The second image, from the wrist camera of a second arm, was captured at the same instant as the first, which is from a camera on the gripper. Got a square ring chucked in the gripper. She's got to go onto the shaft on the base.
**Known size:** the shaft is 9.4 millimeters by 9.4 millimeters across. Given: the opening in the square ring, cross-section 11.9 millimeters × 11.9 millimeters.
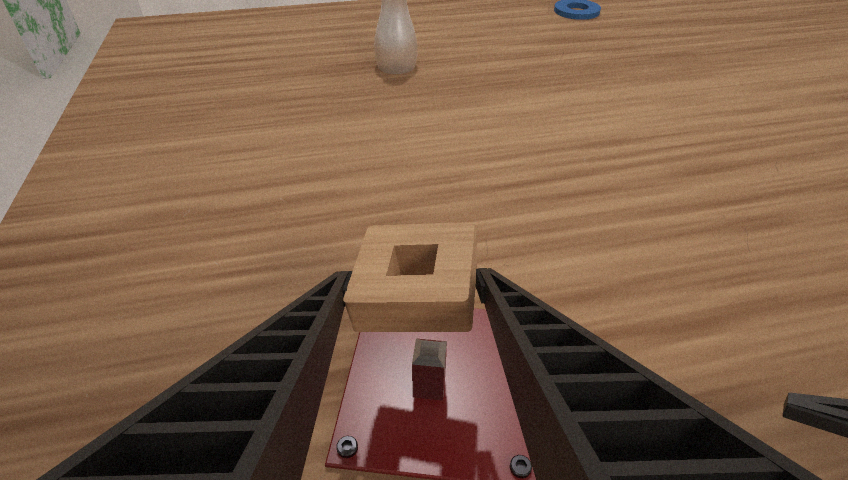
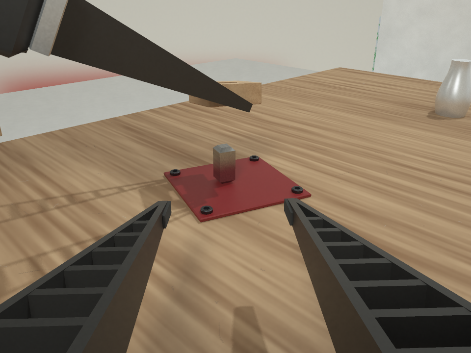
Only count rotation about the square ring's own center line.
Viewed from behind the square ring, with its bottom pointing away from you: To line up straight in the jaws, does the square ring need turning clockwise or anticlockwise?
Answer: Anticlockwise
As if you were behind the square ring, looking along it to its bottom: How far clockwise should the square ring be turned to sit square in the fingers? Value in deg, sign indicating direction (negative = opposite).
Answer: -9
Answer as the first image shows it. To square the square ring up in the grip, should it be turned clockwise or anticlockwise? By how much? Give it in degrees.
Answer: 9° anticlockwise
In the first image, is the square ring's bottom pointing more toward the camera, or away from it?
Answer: Away
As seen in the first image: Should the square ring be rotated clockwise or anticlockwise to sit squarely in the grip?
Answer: Anticlockwise
